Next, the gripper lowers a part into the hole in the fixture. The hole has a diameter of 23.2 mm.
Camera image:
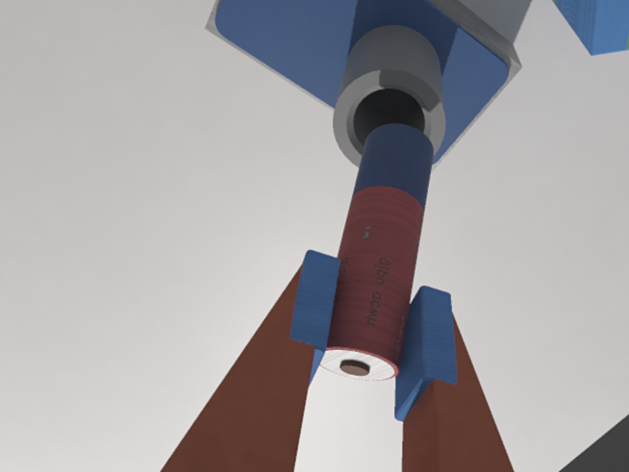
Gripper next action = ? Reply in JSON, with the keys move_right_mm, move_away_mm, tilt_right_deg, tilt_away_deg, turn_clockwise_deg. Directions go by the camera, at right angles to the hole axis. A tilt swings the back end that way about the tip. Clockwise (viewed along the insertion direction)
{"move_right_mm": -3.7, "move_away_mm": -1.0, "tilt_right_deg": 6, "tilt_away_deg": -19, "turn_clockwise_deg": 0}
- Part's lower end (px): [399, 149]
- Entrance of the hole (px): [388, 126]
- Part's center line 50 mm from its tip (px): [370, 293]
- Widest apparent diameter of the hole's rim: 72 px
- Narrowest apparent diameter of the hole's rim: 68 px
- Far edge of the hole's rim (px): [387, 159]
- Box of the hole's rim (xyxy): [352, 91, 425, 159]
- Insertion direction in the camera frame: [0.06, -0.69, 0.73]
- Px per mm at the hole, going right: 3.1
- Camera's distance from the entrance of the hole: 17.2 cm
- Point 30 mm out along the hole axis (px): [384, 176]
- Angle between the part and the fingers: 20°
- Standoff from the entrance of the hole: 12.4 mm
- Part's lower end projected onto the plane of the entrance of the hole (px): [400, 130]
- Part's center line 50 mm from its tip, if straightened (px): [394, 254]
